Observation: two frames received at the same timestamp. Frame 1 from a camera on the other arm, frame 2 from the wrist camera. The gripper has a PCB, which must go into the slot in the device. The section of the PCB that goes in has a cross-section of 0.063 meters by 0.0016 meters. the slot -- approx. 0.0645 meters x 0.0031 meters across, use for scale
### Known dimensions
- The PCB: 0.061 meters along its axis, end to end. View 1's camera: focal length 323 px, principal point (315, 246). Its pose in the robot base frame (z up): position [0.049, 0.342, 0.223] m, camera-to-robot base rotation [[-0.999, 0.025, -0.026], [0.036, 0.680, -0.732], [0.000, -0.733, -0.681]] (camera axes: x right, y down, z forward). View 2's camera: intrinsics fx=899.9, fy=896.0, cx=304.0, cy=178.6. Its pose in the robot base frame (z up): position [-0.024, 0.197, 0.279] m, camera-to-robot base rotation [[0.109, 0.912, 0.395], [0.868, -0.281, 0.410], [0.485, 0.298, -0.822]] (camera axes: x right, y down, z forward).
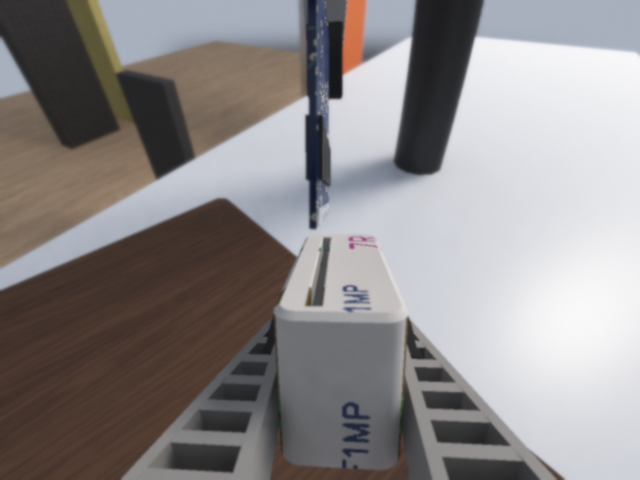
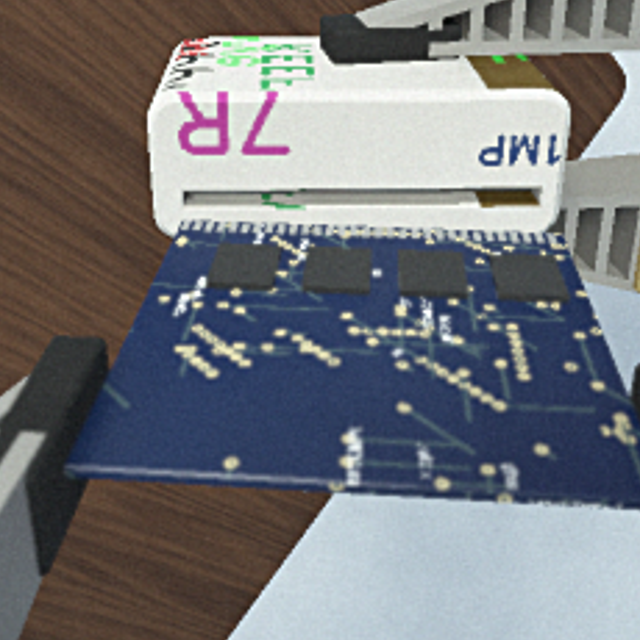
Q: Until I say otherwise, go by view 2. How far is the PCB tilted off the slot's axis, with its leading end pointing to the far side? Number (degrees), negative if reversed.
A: 1
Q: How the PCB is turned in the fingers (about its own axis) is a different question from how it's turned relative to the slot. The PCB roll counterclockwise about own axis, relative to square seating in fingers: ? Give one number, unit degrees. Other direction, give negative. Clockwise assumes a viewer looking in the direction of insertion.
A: 0
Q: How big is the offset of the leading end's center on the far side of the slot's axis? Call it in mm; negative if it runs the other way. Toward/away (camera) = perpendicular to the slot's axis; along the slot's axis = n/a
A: -0.1
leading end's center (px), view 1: (322, 218)
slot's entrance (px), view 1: (322, 260)
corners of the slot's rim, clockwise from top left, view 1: (323, 236), (330, 236), (321, 305), (306, 305)
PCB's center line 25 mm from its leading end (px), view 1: (322, 130)
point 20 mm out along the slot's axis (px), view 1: (321, 194)
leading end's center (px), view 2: (369, 230)
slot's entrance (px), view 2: (362, 198)
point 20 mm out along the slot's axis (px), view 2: (373, 250)
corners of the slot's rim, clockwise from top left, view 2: (183, 192), (541, 189), (539, 204), (184, 207)
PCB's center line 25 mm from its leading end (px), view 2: (366, 308)
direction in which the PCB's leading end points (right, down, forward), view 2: [0.08, -0.39, 0.92]
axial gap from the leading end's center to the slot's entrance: 13.1 mm
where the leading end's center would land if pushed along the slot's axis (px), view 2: (362, 198)
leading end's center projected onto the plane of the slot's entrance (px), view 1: (322, 260)
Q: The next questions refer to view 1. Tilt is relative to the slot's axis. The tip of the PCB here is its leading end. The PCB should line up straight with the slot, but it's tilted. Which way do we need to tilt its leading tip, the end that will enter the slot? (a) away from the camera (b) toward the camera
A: a
